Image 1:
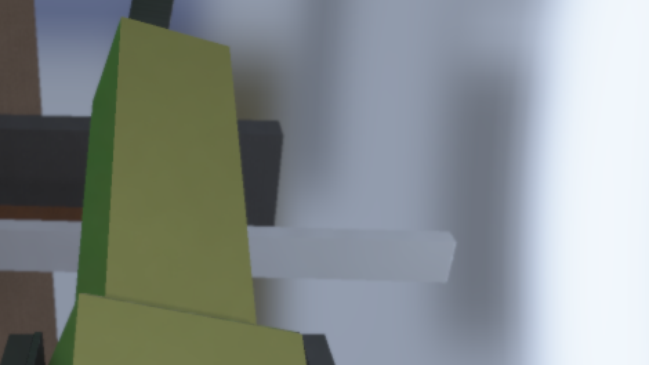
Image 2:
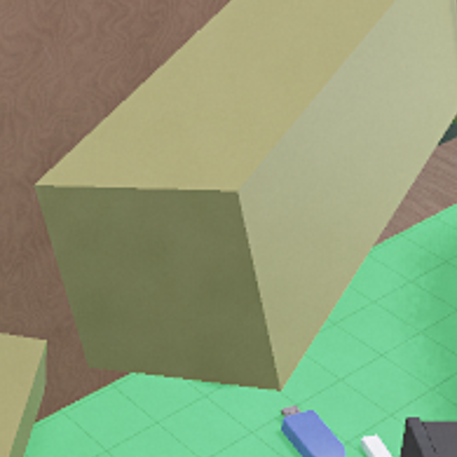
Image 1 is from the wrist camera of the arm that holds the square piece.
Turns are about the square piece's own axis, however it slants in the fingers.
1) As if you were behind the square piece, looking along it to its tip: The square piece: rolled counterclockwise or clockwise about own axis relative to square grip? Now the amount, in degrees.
clockwise, 18°
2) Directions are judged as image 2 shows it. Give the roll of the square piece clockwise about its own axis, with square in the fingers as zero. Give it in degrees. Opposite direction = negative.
-18
